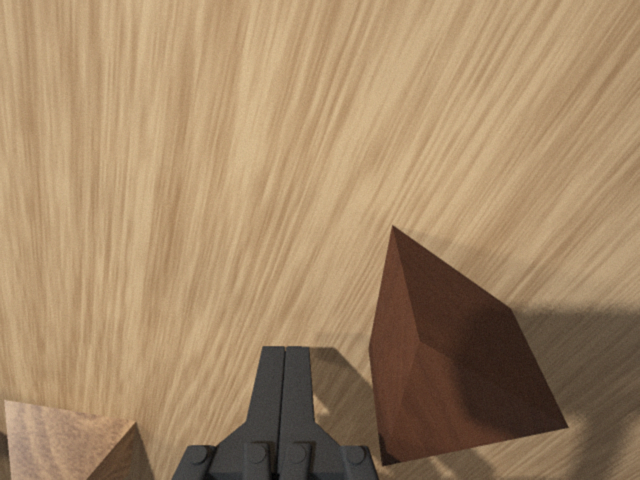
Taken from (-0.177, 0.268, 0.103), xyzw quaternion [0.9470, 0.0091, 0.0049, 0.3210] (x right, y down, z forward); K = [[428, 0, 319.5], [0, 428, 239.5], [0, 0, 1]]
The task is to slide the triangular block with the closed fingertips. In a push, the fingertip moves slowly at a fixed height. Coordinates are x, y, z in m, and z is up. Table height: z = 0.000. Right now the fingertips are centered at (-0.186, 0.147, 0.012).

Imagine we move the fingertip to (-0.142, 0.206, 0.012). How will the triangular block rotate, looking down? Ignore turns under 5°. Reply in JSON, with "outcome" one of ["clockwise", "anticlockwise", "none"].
{"outcome": "clockwise"}
